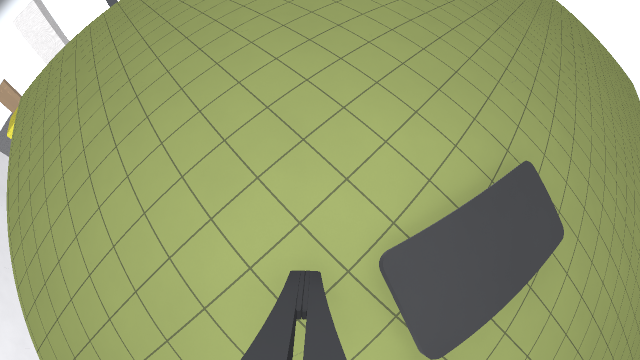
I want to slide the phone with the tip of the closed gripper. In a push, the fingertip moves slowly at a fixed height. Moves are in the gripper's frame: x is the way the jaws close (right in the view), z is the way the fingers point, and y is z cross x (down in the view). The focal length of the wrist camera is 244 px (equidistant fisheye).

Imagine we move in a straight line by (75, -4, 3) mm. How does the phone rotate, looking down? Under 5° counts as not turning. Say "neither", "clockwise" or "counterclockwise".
neither
